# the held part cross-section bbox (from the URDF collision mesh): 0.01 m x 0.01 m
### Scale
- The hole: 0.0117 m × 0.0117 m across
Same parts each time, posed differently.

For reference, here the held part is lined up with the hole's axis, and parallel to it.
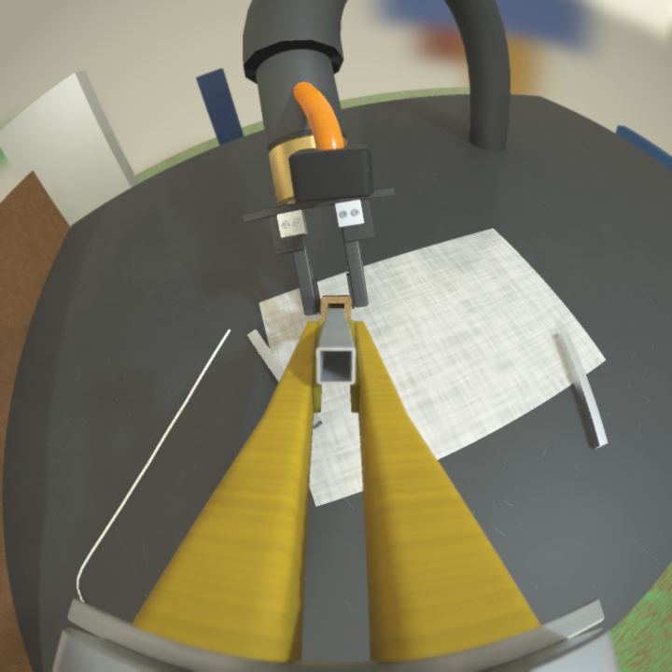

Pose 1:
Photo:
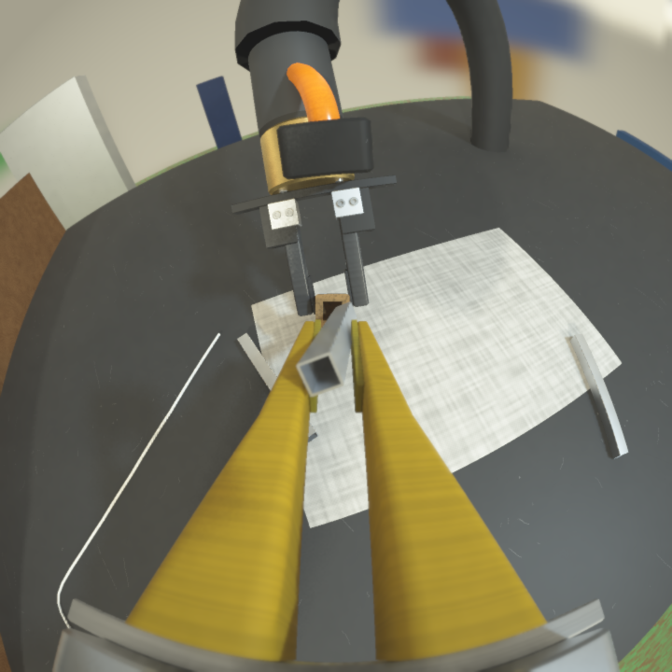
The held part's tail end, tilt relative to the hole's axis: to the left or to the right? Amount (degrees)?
5° left
